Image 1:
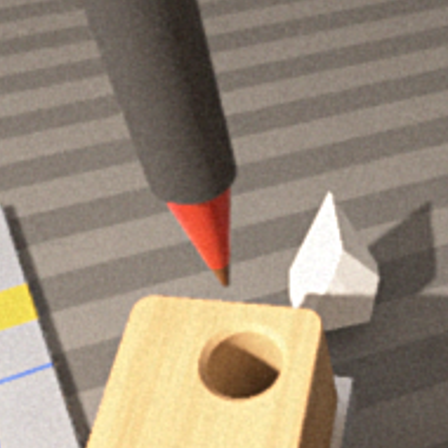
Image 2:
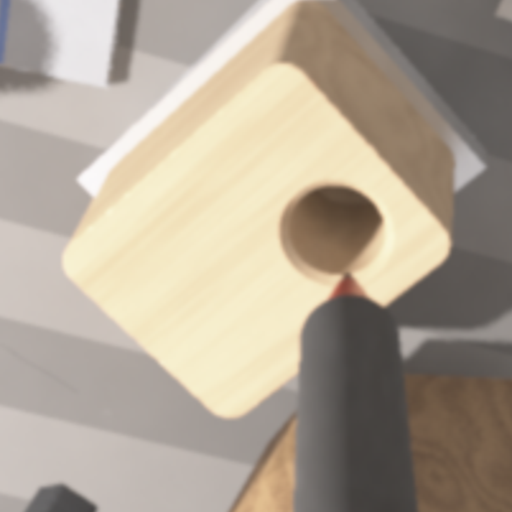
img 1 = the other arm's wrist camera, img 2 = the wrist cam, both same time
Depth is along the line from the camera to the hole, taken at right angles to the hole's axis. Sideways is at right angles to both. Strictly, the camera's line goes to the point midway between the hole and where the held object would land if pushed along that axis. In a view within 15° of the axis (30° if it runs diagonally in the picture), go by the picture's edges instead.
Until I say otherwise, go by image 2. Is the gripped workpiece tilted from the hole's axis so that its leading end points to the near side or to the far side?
far side
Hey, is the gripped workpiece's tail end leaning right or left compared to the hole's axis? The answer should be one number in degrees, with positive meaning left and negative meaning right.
-4.2
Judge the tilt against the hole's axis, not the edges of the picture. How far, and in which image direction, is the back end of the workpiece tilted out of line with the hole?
4.2° to the right
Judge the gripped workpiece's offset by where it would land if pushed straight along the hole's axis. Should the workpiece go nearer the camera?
No
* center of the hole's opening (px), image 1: (243, 361)
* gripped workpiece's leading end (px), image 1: (226, 284)
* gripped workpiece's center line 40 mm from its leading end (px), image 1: (168, 92)
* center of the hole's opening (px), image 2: (336, 234)
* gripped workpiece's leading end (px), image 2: (347, 276)
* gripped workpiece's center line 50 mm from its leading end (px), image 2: (352, 417)
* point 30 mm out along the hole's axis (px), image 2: (319, 315)
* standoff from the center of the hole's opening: 21.6 mm
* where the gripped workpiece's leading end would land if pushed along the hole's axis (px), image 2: (357, 220)
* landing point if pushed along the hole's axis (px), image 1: (249, 343)
